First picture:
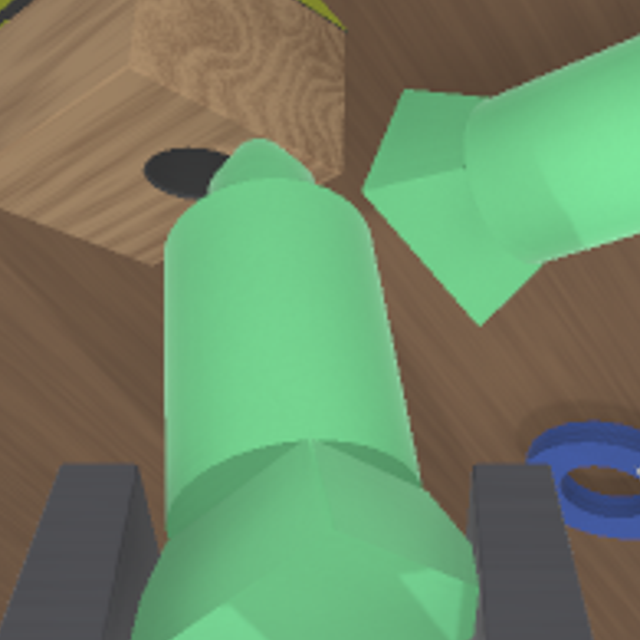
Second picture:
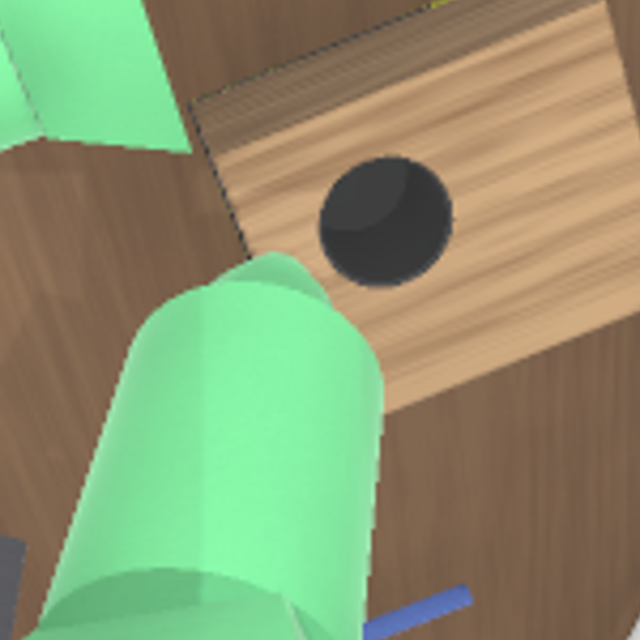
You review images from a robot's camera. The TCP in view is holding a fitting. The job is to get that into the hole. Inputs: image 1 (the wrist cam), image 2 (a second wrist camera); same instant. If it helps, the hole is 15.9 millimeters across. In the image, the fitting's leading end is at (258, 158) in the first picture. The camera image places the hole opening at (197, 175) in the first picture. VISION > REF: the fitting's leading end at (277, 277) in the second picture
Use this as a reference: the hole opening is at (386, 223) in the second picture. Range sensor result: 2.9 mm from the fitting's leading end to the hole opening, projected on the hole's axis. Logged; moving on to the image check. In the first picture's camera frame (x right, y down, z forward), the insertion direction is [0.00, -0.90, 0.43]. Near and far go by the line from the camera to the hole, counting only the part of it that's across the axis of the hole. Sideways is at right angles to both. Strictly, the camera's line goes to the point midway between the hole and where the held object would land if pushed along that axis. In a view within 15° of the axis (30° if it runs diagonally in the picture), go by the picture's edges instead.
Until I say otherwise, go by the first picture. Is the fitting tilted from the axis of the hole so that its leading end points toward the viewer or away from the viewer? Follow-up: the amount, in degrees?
20.7° away
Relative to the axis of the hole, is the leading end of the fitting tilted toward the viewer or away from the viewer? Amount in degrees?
20.7° away
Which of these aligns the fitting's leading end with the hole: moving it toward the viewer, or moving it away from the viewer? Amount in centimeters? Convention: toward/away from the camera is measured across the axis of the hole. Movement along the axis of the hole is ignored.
1.19 cm away
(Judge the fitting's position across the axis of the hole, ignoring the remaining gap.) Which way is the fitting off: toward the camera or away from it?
Toward the camera, 11.9 mm.
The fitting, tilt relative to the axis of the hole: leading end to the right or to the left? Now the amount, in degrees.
5.3° left
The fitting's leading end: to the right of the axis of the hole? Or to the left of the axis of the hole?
Right
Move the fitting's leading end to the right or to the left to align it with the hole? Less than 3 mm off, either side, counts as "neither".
Left
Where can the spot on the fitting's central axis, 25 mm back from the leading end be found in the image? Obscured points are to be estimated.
(271, 277)
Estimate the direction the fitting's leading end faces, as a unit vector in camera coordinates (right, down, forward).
[-0.15, -0.70, 0.70]
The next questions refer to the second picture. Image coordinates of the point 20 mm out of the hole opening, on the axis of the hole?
(427, 278)
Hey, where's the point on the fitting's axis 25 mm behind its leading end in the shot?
(249, 409)
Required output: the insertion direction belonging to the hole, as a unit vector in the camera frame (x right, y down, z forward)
[-0.16, -0.37, 0.92]
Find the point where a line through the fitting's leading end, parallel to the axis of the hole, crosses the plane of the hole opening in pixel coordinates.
(273, 269)
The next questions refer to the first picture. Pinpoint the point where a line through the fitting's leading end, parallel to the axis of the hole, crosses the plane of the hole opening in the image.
(259, 141)
